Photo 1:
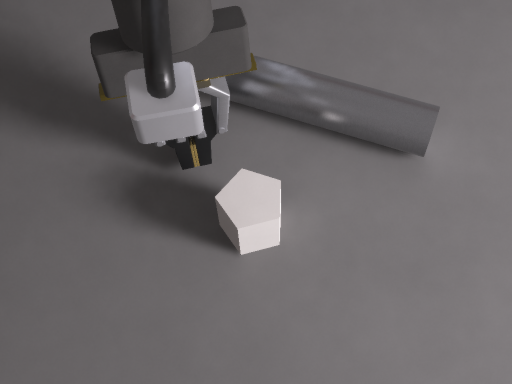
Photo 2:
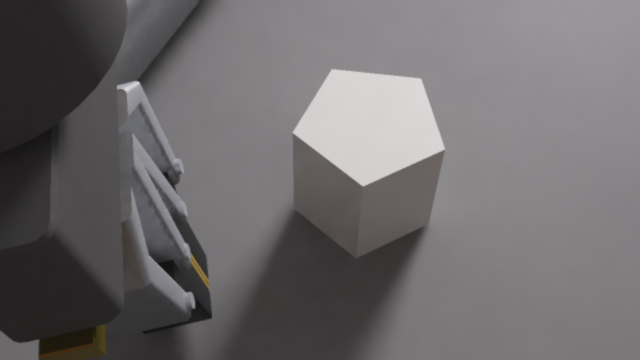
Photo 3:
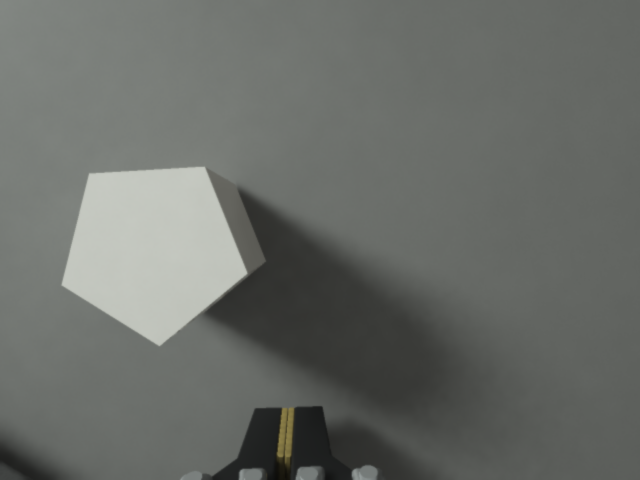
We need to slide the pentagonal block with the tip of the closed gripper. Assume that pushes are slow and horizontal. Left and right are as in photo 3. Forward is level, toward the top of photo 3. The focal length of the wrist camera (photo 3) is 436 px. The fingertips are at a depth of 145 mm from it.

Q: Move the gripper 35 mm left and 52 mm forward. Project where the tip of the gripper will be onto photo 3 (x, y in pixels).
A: [183, 279]

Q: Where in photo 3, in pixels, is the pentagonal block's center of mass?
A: [178, 246]

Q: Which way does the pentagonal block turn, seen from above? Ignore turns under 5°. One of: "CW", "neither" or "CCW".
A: CW

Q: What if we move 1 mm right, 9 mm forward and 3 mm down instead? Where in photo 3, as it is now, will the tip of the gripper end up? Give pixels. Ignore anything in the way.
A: [293, 405]
